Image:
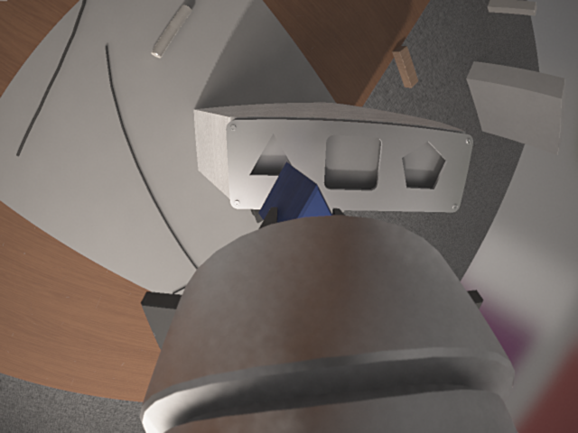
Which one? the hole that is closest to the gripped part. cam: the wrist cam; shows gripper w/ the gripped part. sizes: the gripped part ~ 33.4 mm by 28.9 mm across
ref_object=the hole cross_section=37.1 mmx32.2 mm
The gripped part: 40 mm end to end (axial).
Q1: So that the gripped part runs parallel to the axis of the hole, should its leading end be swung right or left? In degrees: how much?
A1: right, 22°
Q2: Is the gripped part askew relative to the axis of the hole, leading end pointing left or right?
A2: left
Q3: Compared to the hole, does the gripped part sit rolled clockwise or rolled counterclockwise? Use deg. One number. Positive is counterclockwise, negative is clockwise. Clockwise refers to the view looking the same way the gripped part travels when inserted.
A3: -1
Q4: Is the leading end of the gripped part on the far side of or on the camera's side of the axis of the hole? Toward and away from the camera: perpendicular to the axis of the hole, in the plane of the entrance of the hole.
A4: far side
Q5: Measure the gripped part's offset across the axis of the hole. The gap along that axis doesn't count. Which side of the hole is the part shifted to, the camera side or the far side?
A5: The far side, 3.7 mm.
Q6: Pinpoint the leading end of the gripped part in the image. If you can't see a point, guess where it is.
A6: [284, 192]
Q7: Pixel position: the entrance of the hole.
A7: [273, 161]
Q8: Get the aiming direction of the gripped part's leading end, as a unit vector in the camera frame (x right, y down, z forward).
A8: [-0.37, -0.42, 0.83]
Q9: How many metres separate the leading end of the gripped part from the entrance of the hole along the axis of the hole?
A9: Hard to tell at this size: roughly 0.0470 to 0.0690 m. A closer look would help.
